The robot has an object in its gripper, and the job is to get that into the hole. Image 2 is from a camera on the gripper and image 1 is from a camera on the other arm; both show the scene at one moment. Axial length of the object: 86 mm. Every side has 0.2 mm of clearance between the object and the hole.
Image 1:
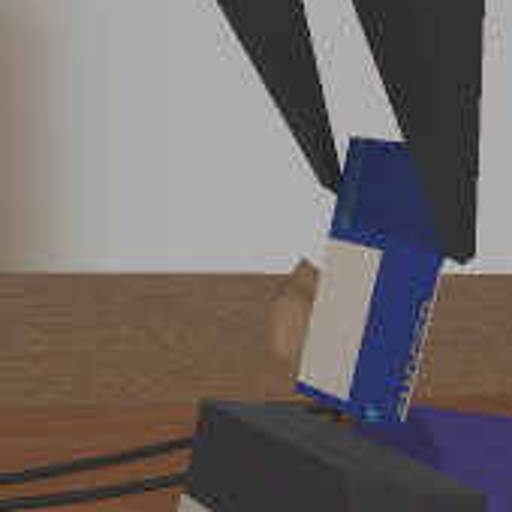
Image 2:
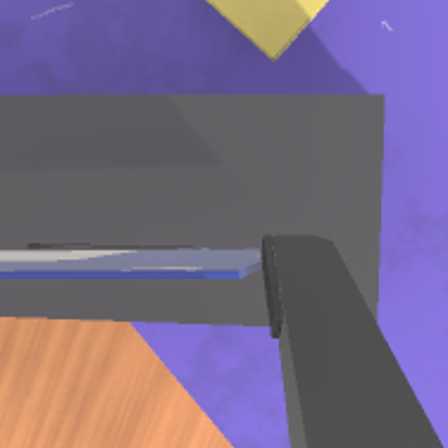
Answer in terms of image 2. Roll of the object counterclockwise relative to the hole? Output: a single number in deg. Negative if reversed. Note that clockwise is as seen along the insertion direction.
2
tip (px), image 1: (344, 412)
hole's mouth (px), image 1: (337, 452)
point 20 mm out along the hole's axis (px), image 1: (351, 394)
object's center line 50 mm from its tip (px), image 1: (379, 261)
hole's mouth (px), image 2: (159, 249)
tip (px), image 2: (140, 252)
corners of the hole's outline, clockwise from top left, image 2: (32, 243), (292, 249), (292, 255), (32, 249)
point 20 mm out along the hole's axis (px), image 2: (140, 252)
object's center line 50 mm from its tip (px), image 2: (74, 262)
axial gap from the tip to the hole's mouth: 13.6 mm
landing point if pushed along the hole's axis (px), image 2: (153, 250)
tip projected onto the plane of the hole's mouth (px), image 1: (335, 451)
